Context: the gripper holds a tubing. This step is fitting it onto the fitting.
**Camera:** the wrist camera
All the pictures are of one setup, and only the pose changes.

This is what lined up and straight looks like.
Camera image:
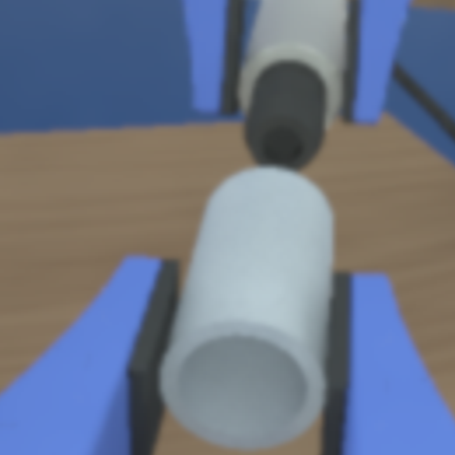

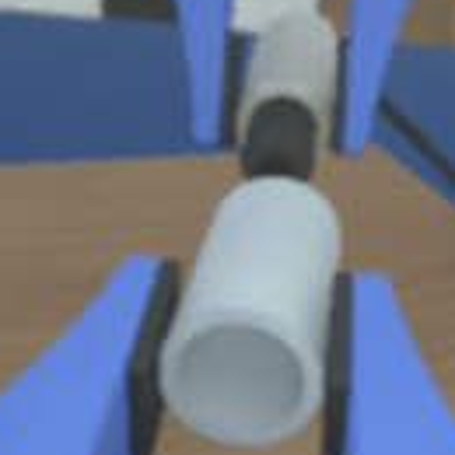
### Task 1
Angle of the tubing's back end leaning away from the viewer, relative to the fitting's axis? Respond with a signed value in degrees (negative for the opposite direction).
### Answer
-2.3
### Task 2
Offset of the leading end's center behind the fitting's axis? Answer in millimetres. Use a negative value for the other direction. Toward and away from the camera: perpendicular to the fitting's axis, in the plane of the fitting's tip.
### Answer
-9
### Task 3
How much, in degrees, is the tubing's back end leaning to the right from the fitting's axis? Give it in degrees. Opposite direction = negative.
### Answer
-2.3
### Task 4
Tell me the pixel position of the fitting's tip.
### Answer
[274, 174]
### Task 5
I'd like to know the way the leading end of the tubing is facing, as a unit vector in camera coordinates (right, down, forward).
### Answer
[0.10, -0.17, 0.98]

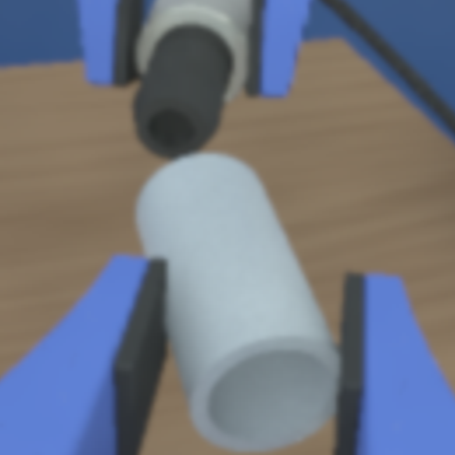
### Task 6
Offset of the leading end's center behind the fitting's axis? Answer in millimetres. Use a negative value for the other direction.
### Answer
+3
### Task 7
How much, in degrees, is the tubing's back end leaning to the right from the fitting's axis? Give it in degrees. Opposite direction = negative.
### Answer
+18.9
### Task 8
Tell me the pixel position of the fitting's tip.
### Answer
[170, 129]
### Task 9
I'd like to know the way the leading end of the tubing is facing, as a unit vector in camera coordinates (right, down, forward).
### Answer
[-0.26, -0.36, 0.90]

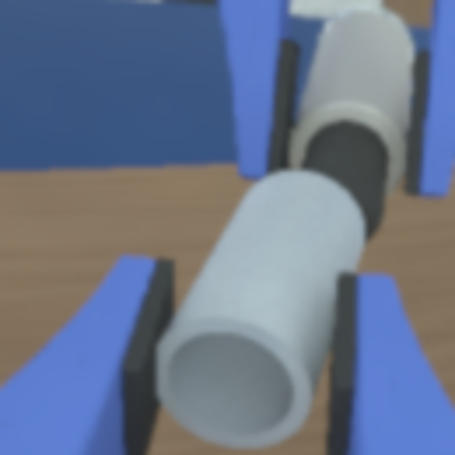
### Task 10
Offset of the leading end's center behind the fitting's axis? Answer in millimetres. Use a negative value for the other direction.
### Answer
0
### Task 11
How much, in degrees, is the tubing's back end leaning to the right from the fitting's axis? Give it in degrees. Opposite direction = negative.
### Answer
-5.1
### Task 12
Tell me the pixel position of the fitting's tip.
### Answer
[334, 225]
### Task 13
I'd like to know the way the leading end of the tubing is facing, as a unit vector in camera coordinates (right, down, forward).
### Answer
[0.22, -0.24, 0.95]

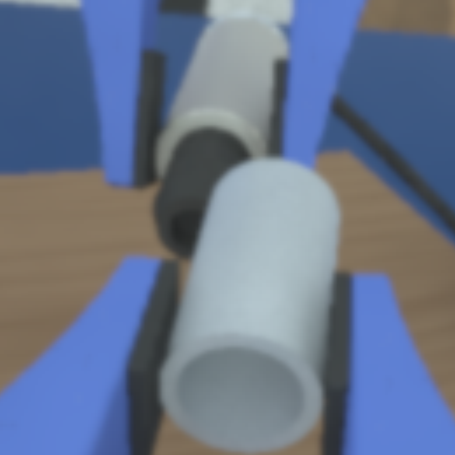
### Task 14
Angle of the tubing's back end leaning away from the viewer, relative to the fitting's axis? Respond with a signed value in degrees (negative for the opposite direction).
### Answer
+4.7
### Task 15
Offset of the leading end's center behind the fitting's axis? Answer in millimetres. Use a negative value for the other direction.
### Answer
-9
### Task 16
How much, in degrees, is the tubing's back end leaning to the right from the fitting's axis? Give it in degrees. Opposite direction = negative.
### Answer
-0.5
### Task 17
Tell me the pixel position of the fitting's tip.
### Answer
[192, 229]
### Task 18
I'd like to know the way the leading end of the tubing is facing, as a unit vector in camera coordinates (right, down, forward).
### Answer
[0.10, -0.32, 0.94]

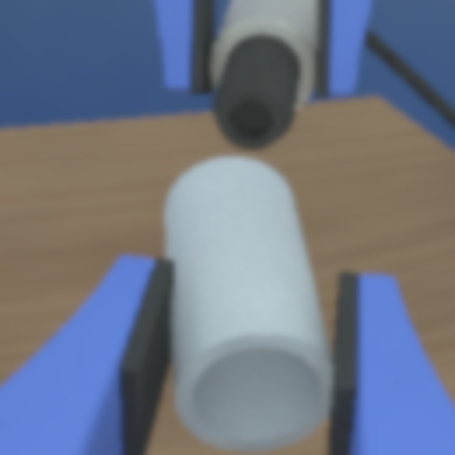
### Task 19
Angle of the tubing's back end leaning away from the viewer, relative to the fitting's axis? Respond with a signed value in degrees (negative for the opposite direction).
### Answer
+2.7
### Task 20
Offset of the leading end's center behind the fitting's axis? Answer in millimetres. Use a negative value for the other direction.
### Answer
+4
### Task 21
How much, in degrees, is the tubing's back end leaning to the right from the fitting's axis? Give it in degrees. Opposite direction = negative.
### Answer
+11.5
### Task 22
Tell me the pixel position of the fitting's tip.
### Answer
[251, 120]
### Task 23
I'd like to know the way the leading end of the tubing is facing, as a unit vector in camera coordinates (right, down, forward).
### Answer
[-0.11, -0.33, 0.94]

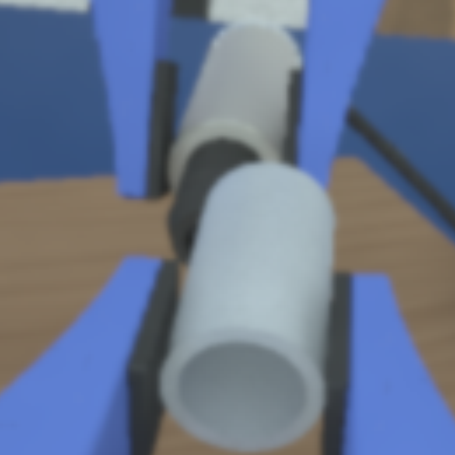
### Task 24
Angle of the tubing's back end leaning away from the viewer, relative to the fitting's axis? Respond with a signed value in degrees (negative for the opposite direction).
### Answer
+2.4
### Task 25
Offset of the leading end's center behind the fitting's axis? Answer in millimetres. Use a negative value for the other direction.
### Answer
-8
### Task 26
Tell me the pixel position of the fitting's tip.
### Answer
[207, 243]
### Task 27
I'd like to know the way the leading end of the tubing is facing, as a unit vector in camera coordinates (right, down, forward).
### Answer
[0.07, -0.29, 0.95]

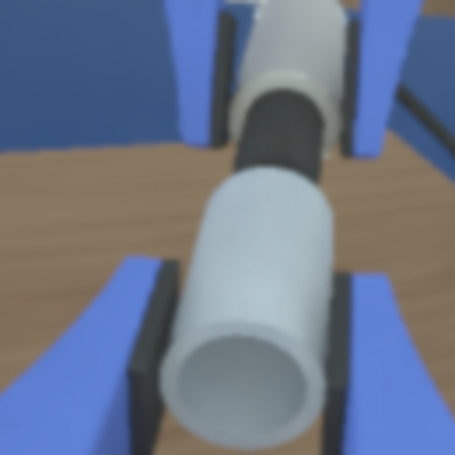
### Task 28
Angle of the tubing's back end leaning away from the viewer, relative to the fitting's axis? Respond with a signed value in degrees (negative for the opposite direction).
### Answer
-0.2
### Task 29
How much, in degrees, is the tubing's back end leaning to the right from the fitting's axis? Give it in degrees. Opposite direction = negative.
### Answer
0.0
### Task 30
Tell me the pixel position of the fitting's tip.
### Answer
[274, 185]
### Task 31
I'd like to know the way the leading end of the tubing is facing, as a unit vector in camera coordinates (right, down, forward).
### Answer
[0.07, -0.25, 0.97]
